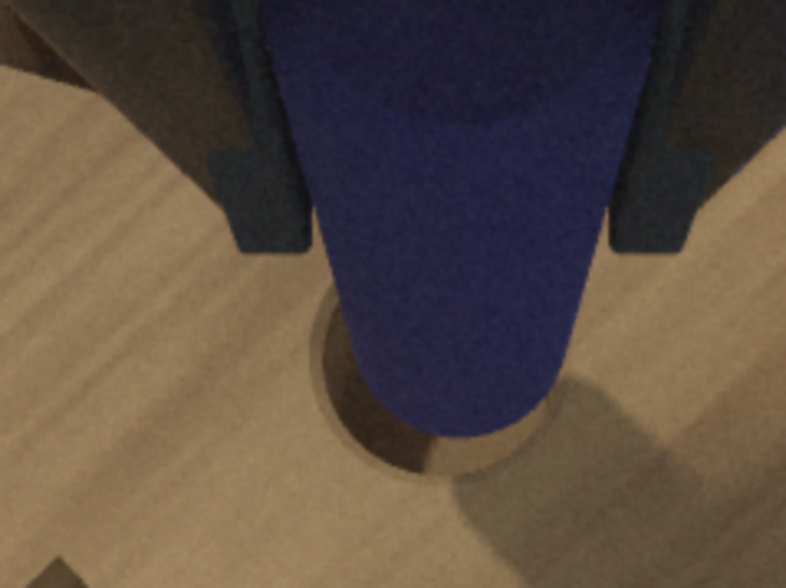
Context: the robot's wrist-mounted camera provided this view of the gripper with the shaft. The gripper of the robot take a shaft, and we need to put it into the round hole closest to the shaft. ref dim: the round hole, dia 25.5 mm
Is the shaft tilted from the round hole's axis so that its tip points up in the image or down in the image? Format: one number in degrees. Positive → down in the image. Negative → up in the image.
0.3

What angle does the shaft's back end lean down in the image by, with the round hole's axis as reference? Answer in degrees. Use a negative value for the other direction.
-0.3

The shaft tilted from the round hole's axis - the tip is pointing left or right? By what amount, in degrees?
0.0°

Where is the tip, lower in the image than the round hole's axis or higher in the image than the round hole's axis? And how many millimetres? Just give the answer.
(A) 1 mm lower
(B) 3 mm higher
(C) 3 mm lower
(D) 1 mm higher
C

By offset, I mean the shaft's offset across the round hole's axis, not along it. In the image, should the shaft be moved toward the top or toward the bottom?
Top

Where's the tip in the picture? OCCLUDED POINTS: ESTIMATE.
[460, 337]

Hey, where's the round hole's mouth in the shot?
[440, 356]

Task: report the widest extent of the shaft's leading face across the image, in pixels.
170 px

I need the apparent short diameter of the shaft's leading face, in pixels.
166 px

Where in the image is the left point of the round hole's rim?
[321, 356]

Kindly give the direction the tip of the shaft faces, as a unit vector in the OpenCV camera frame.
[0.00, 0.05, 1.00]

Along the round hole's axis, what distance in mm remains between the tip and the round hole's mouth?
Hard to tell when looking along the axis: about 10 to 27 mm. A side view would help.

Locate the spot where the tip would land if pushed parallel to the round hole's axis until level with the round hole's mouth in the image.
[460, 381]

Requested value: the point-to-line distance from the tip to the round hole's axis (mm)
4 mm
